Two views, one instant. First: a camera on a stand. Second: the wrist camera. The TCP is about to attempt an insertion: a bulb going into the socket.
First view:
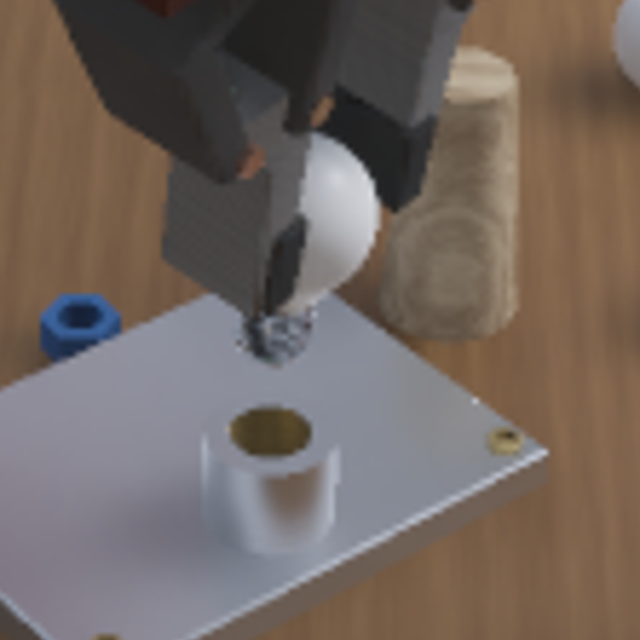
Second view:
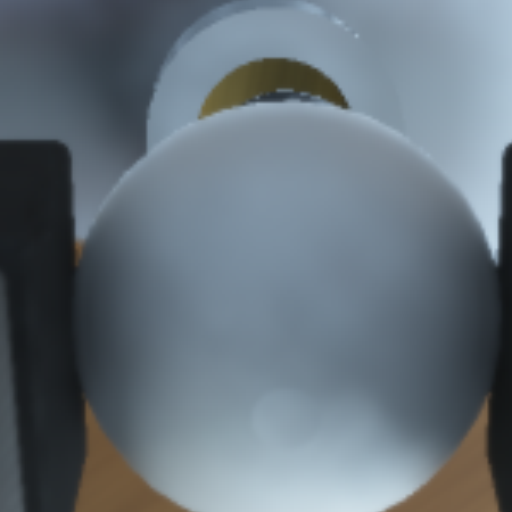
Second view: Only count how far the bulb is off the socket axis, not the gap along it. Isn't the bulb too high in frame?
Yes
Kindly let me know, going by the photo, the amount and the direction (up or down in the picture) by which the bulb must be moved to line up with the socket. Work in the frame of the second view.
Down, 1 mm
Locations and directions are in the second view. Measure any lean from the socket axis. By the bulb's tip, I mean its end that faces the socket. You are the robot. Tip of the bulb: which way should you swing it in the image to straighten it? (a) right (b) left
b
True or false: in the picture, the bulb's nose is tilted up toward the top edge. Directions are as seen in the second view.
True
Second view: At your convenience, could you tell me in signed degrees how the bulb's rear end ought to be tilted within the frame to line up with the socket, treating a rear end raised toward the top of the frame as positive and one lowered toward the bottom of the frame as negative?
+10°
